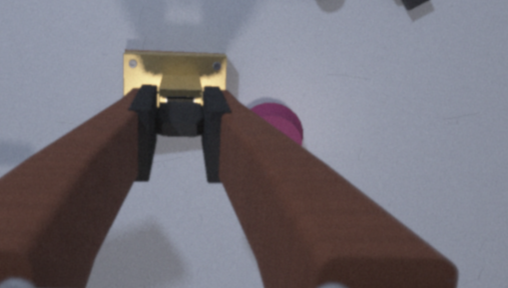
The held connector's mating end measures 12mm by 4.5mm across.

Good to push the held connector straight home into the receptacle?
Yes. It's lined up and straight, so slide it straight in.
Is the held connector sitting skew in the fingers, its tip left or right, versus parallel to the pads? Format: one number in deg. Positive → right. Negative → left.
0.2
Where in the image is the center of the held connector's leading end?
(180, 103)
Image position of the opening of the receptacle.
(180, 102)
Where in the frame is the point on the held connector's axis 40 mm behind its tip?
(179, 129)
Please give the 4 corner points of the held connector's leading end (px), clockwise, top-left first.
(167, 98), (193, 99), (193, 109), (166, 108)
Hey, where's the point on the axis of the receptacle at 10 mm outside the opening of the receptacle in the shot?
(180, 107)
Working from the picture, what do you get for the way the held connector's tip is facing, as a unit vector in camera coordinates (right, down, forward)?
[-0.01, -0.20, 0.98]
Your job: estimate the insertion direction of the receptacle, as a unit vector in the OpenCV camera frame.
[-0.01, -0.20, 0.98]
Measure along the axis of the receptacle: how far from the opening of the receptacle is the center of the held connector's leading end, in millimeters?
Can't tell exactly when looking along the axis: about 0 to 16 mm. A look from the side would help.
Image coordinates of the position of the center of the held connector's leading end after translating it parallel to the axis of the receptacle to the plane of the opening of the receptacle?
(180, 102)
